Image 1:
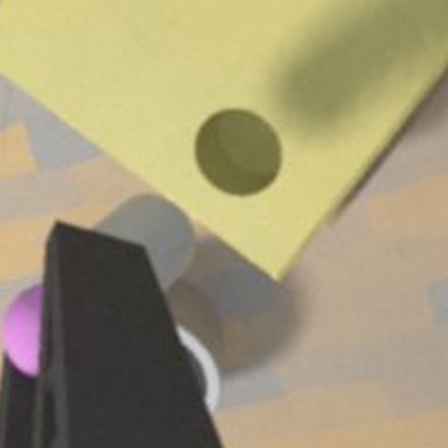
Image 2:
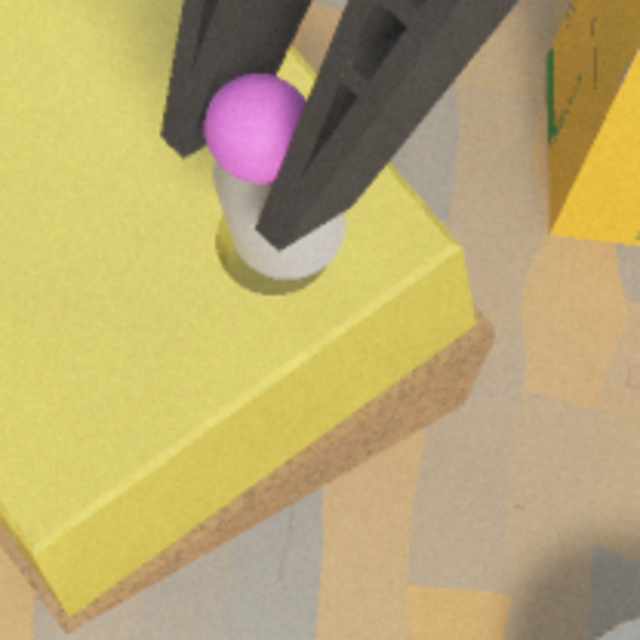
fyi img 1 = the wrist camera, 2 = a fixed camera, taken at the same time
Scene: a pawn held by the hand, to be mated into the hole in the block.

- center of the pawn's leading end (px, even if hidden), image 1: [153, 236]
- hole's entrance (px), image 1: [237, 152]
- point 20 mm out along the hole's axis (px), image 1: [187, 198]
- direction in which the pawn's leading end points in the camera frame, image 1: [0.46, -0.39, 0.80]
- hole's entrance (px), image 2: [274, 239]
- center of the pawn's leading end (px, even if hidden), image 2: [288, 226]
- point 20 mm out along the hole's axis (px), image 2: [256, 180]
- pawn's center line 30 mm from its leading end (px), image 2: [260, 129]
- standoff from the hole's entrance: 21.5 mm
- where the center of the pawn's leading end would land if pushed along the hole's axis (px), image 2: [306, 288]
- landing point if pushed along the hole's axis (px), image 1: [209, 184]

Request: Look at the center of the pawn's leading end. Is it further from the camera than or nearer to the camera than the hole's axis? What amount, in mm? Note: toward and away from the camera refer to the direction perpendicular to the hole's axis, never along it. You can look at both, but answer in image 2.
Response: nearer, 6.5 mm

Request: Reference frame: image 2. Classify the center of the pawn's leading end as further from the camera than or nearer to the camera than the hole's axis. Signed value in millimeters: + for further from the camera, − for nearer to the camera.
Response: -6.5

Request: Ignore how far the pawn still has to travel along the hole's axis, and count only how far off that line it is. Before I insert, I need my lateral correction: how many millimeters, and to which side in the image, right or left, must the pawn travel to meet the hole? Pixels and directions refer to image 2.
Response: 1.8 mm, left

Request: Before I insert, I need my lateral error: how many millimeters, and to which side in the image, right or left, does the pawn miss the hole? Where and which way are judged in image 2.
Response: 1.8 mm, right

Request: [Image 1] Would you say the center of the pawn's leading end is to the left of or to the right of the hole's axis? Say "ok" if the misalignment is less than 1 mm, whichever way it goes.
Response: left

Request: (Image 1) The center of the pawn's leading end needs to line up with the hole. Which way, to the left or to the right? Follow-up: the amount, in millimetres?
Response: right, 3.8 mm
